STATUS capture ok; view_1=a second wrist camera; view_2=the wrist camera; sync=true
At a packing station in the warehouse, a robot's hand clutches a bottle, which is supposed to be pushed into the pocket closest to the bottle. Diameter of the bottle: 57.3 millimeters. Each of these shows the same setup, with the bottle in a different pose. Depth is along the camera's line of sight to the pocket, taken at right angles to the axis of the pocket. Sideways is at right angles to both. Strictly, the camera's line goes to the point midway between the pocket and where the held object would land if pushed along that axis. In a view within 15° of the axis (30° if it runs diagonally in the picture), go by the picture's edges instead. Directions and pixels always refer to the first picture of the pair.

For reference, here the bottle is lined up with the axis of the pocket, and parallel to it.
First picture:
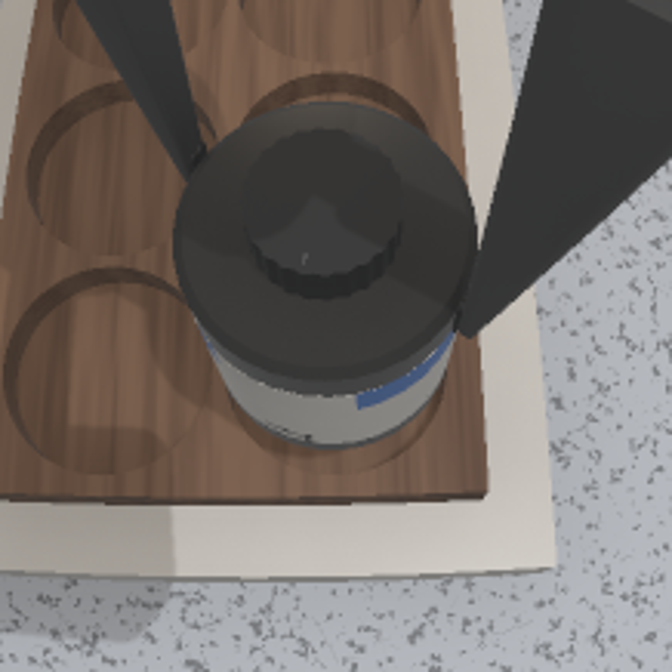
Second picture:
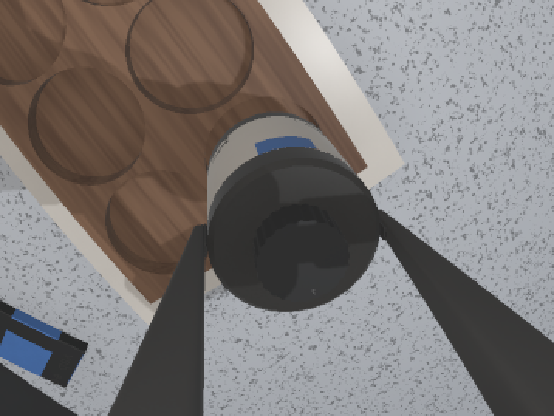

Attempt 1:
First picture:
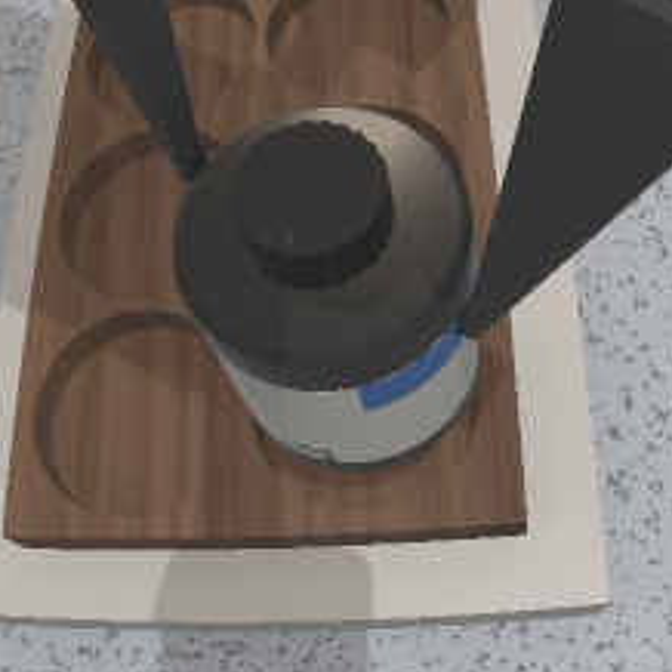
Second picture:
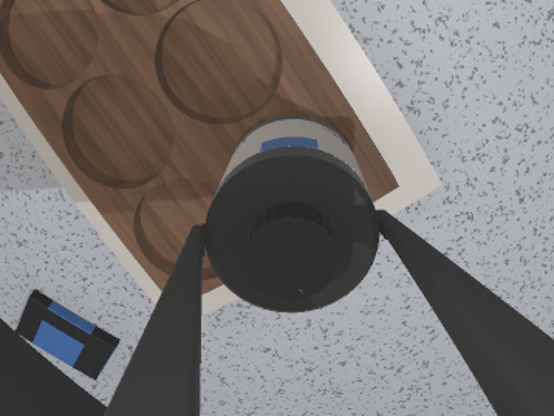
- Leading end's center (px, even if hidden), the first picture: [360, 362]
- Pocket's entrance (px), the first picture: [363, 397]
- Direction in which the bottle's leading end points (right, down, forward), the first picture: [0.12, 0.51, 0.85]

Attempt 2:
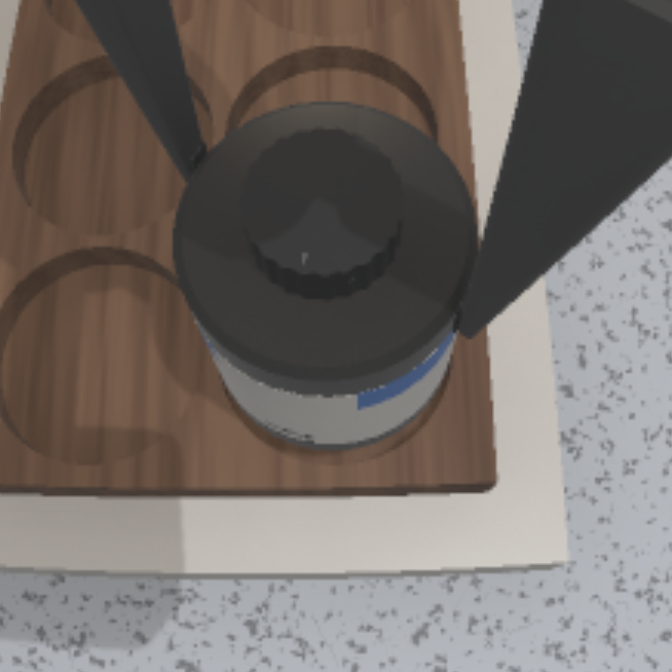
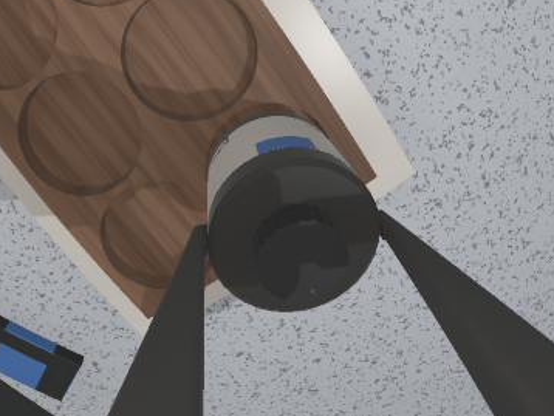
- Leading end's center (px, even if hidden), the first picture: [333, 338]
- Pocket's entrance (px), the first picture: [334, 349]
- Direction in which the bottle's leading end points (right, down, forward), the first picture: [0.00, 0.41, 0.91]

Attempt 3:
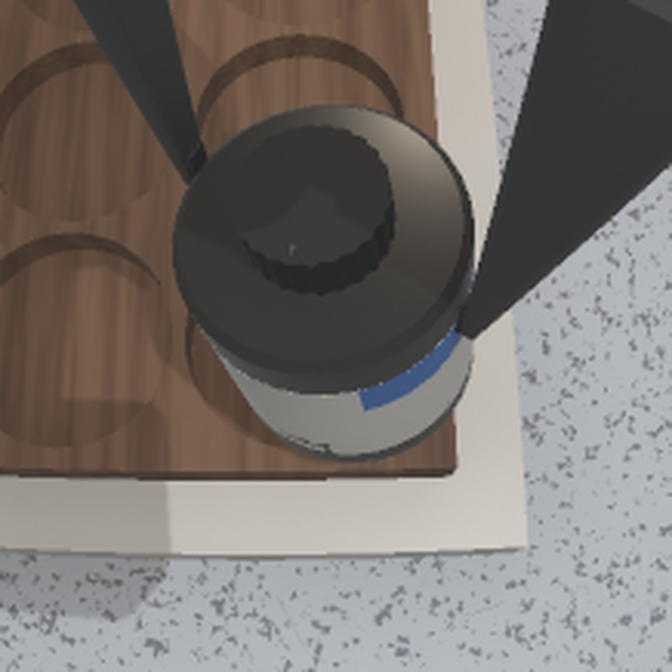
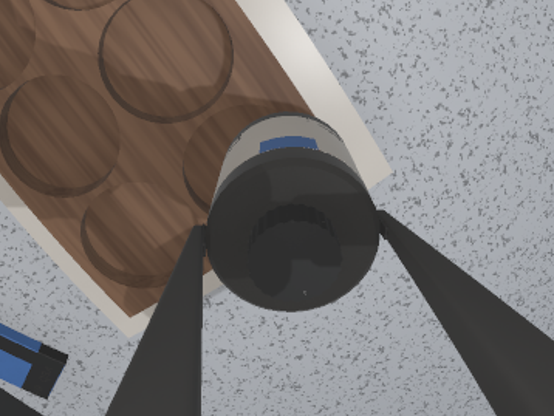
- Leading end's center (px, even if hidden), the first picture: [356, 351]
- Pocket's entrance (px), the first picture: [299, 335]
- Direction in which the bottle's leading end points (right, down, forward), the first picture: [0.10, 0.46, 0.88]
